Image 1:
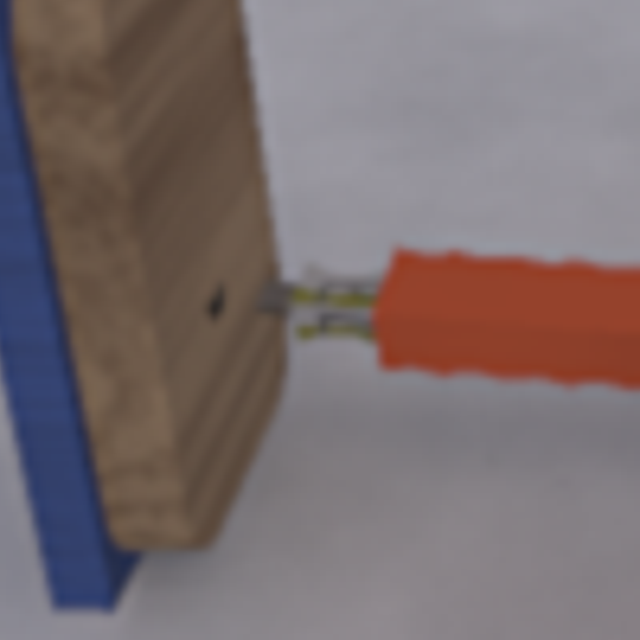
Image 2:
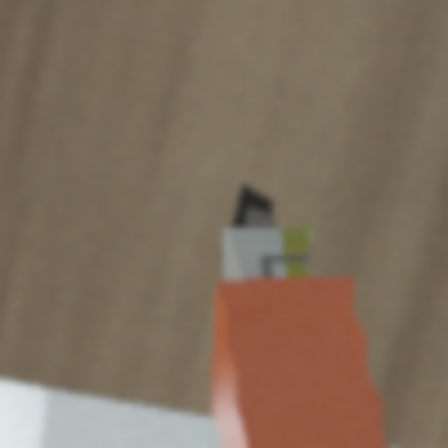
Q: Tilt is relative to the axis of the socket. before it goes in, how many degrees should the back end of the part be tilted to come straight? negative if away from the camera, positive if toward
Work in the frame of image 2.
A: +3.2°
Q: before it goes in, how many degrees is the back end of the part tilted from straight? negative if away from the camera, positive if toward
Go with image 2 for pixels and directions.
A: -3.2°
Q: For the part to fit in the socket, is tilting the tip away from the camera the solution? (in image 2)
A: Yes
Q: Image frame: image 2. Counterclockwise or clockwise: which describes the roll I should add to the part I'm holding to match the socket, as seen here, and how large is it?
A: Clockwise, 11.5°.
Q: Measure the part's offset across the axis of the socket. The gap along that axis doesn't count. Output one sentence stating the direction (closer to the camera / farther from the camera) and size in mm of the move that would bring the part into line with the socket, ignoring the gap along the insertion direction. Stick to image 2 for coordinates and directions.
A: Move it 1.5 mm farther from the camera.
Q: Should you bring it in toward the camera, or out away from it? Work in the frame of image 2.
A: Out away from it
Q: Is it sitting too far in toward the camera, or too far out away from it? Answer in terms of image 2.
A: Too far in toward the camera
